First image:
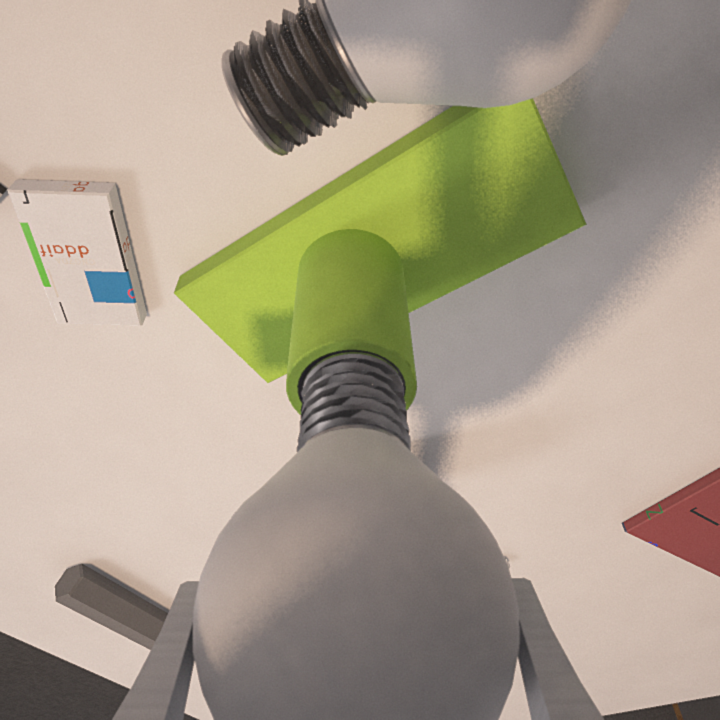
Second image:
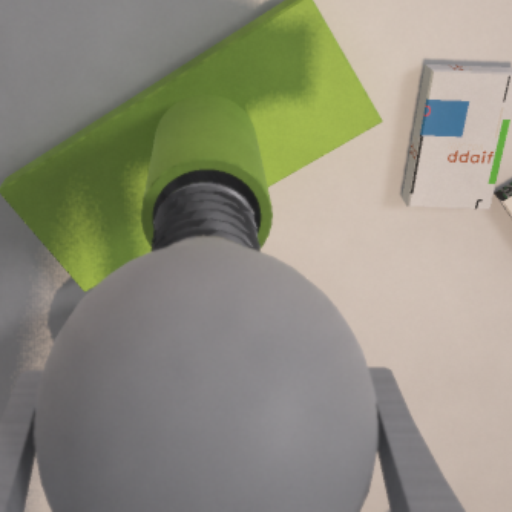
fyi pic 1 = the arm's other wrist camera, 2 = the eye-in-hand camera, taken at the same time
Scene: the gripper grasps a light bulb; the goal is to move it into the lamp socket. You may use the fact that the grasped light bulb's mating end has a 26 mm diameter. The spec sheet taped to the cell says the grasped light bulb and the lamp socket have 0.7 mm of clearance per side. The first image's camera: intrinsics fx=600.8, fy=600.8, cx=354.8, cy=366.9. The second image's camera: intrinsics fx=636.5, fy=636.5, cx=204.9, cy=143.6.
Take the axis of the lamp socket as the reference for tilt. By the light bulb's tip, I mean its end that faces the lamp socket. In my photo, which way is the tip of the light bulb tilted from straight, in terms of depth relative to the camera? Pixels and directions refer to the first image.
Away from the camera

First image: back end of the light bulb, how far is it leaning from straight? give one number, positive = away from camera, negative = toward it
-3°

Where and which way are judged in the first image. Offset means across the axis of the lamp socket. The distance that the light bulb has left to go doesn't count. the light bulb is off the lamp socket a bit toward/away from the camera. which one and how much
toward, 1.1 mm
